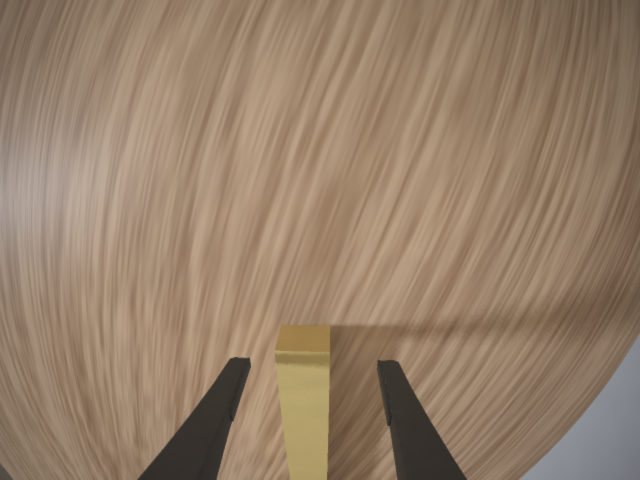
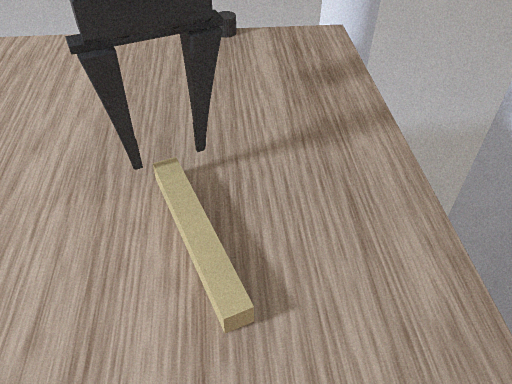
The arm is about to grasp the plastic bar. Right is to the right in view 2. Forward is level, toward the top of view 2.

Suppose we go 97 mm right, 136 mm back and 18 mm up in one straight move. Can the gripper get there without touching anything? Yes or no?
Yes
